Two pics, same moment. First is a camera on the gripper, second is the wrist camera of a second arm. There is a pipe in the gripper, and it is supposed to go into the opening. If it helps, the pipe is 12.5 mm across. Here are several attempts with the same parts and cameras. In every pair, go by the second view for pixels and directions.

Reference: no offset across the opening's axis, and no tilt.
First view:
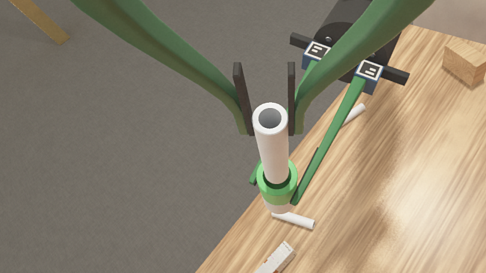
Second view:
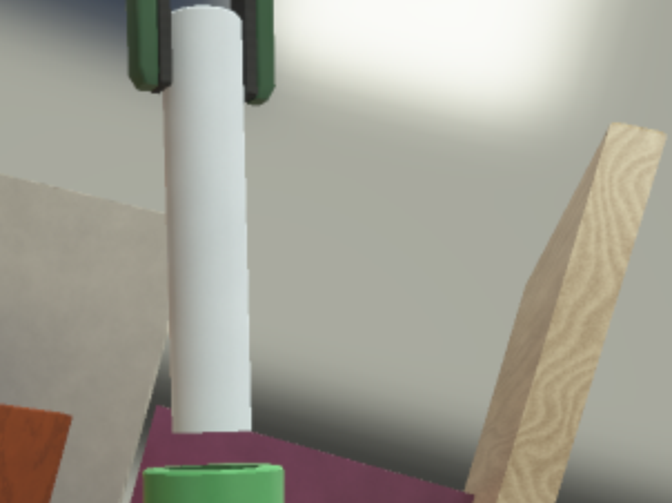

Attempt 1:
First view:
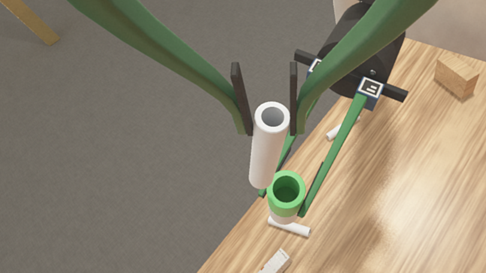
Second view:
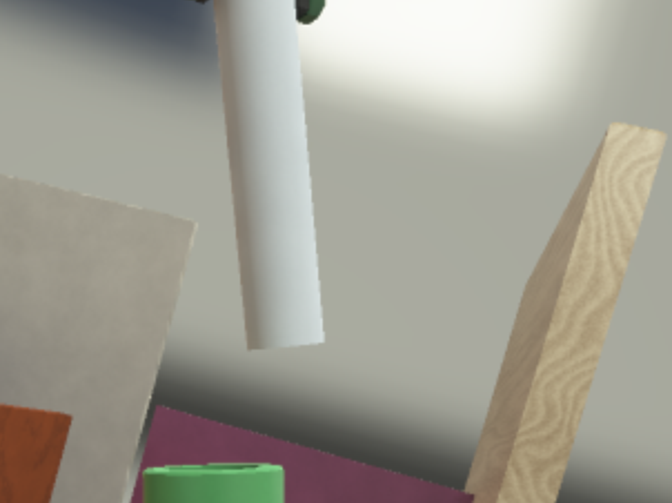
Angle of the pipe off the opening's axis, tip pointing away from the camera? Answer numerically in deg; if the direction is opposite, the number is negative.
5.1
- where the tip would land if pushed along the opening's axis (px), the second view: (288, 464)

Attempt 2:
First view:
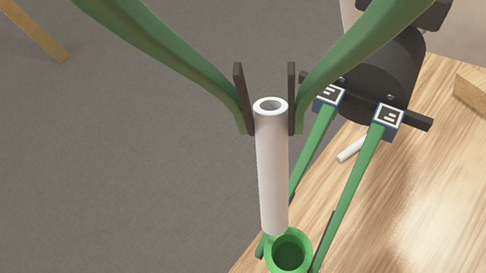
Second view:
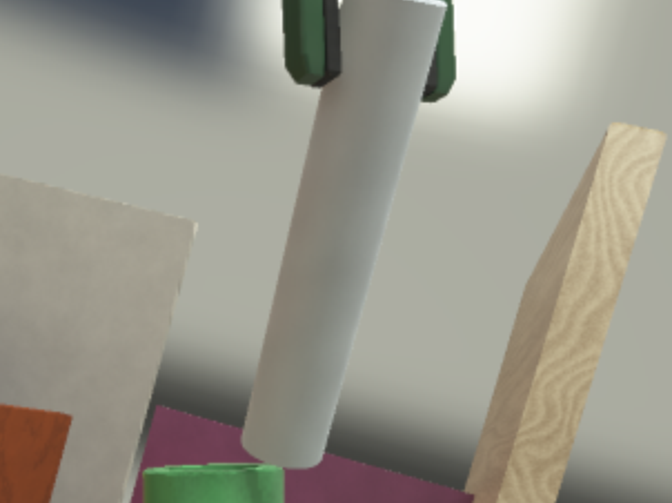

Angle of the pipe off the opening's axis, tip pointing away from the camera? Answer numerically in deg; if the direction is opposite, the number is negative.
25.6
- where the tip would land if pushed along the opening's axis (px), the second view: (282, 468)

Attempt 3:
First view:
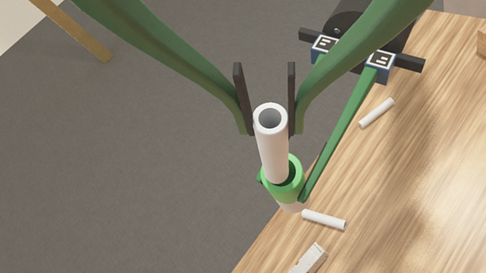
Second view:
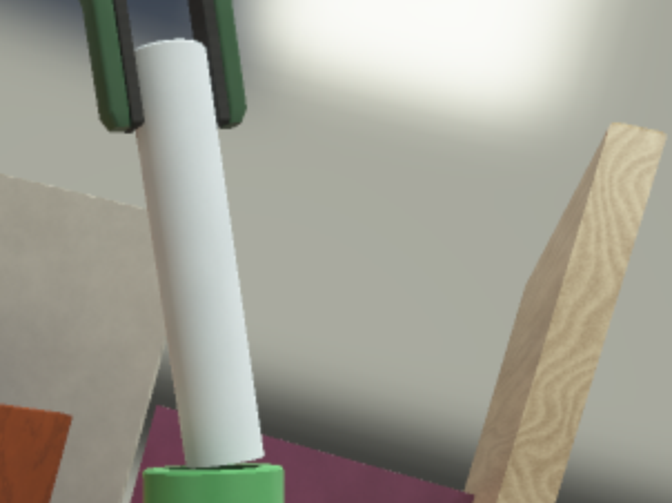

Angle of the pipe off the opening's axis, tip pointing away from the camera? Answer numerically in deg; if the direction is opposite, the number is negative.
2.9
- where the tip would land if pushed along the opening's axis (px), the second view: (225, 467)

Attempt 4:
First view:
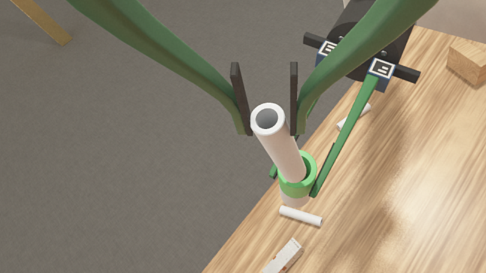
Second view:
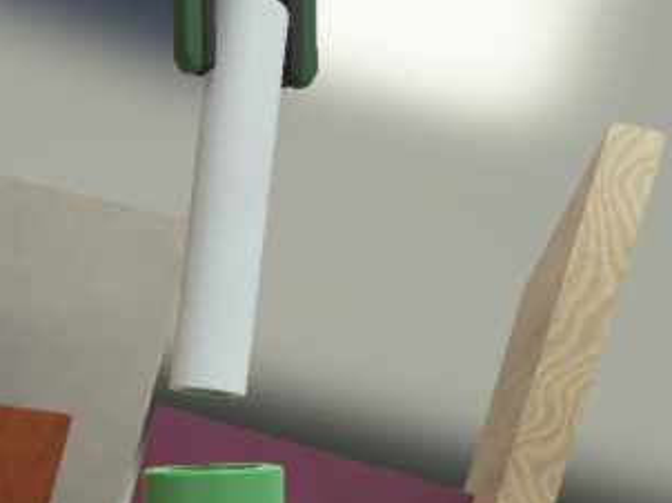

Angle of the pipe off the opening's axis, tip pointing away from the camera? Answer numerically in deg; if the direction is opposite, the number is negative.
-4.5
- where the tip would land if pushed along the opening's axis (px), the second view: (208, 466)

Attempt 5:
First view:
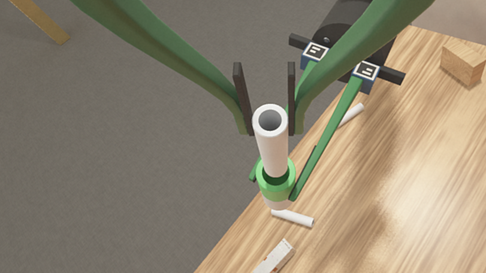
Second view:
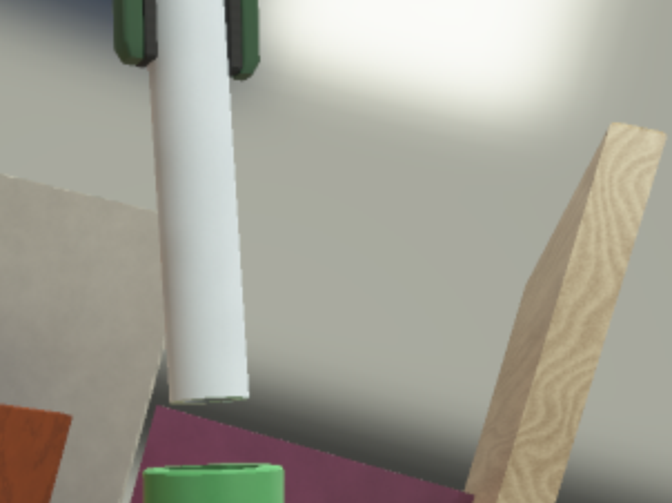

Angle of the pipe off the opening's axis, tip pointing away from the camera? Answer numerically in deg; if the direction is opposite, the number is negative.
-3.2
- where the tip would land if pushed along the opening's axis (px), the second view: (211, 467)
